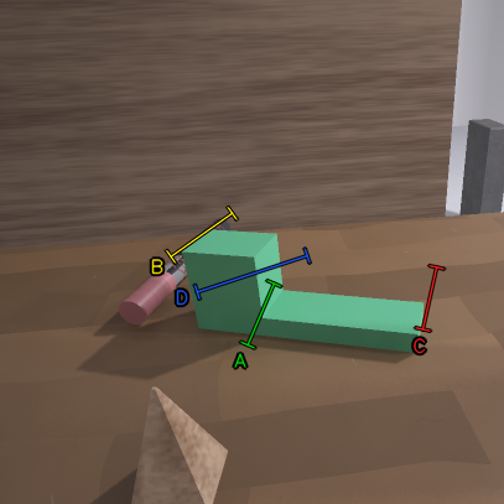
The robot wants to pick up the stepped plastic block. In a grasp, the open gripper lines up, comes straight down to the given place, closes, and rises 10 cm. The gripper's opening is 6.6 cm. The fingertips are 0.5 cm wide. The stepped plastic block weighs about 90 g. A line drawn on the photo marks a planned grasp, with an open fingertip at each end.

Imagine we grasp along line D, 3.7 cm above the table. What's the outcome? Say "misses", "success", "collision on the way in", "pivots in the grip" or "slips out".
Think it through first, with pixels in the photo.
Open fingertips: [197, 292] and [307, 255]
Way in: clear.
The fingers overlap it by 1.2 cm from their tips.
They meet a corner or a slope.
That's too steep for friction to hold.
Answer: slips out
